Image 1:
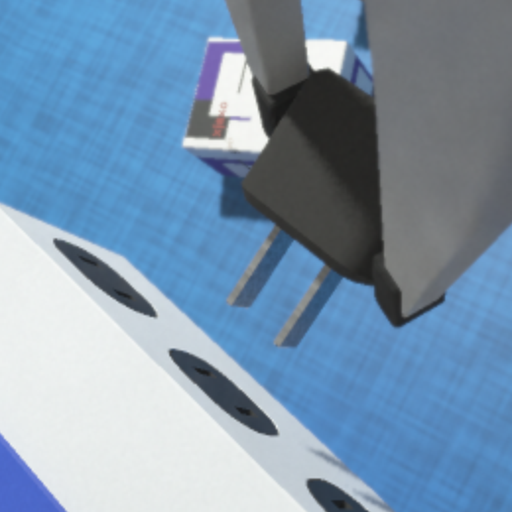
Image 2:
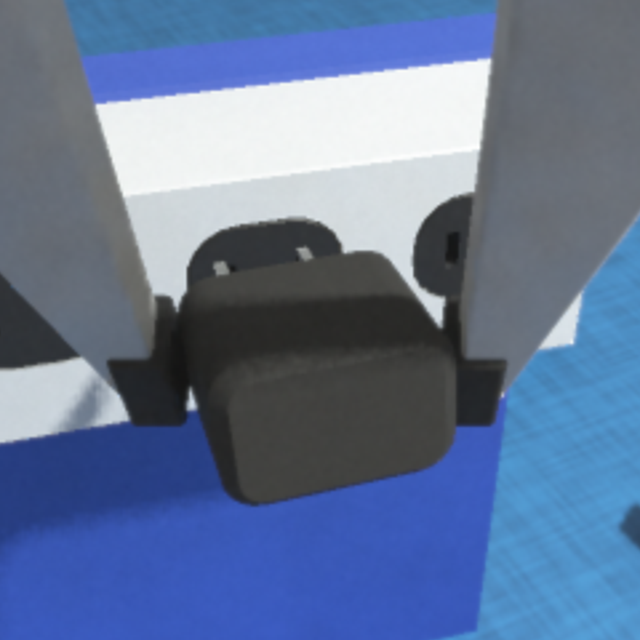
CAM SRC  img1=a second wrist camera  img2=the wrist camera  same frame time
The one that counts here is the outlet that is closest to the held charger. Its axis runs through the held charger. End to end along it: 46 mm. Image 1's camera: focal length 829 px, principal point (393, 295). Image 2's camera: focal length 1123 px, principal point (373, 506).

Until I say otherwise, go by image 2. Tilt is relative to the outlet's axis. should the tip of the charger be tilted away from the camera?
no
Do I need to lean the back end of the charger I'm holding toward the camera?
No.
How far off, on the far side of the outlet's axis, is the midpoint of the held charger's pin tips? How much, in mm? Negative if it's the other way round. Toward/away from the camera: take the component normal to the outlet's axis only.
-13.1
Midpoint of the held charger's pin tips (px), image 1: (260, 325)
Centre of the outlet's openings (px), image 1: (225, 391)
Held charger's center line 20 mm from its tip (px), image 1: (319, 236)
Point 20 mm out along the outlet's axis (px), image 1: (286, 313)
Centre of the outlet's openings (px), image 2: (267, 278)
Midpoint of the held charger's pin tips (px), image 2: (262, 273)
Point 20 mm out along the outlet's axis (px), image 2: (294, 348)
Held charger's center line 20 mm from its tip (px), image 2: (293, 332)
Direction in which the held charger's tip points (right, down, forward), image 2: [-0.29, -0.57, 0.77]
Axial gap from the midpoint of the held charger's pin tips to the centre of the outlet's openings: 16.7 mm
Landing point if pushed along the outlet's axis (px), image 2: (240, 216)
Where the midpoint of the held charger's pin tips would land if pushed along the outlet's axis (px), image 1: (204, 396)
